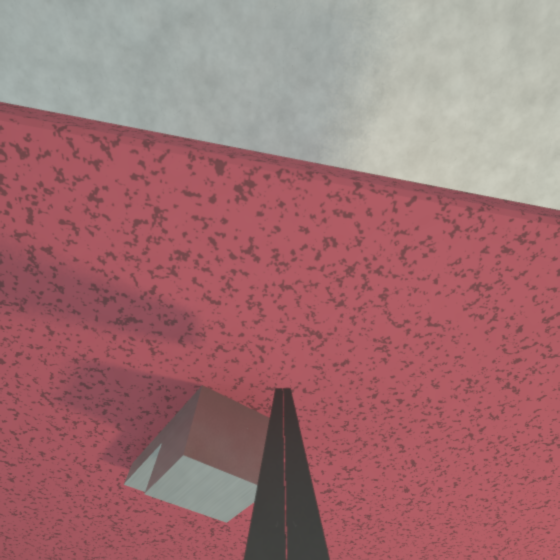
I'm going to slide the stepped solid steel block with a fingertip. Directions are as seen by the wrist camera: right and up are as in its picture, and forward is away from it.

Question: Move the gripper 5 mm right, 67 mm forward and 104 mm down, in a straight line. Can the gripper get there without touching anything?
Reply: Yes.
